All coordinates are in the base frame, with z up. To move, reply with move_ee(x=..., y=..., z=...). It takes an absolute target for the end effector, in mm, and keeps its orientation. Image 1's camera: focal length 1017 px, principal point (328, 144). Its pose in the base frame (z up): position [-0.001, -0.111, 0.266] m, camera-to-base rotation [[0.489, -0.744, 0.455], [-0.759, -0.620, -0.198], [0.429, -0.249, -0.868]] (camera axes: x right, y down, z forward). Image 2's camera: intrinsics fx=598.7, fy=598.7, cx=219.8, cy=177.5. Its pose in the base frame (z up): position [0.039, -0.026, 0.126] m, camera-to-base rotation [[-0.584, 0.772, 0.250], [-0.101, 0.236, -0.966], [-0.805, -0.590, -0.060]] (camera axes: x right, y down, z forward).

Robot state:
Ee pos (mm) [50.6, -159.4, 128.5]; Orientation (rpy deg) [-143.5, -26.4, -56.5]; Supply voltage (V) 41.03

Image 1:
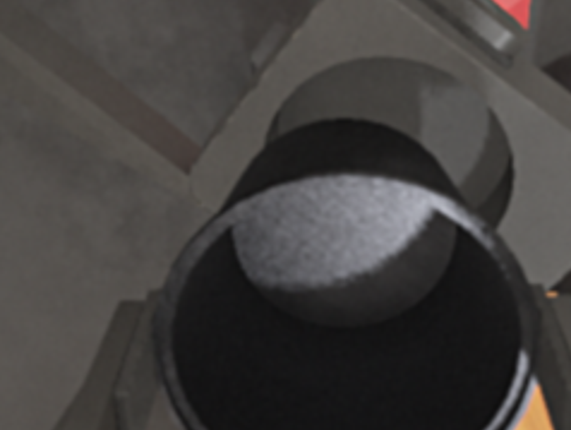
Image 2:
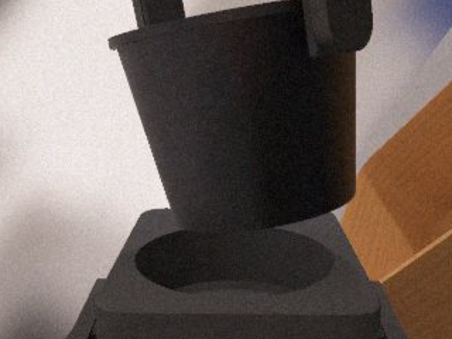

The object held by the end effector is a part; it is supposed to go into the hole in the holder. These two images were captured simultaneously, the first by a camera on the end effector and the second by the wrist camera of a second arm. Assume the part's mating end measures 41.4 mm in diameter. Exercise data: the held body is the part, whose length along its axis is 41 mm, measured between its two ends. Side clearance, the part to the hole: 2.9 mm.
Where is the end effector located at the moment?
[50.6, -159.4, 128.5]
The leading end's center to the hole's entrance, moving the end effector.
move_ee(x=65.8, y=-161.6, z=125.9)
